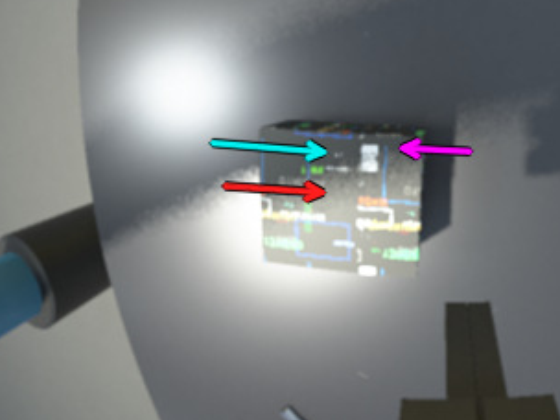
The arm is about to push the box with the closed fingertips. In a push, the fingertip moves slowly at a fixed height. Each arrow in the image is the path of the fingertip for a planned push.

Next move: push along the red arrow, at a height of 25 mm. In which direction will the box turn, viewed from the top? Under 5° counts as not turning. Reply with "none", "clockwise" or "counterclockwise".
none
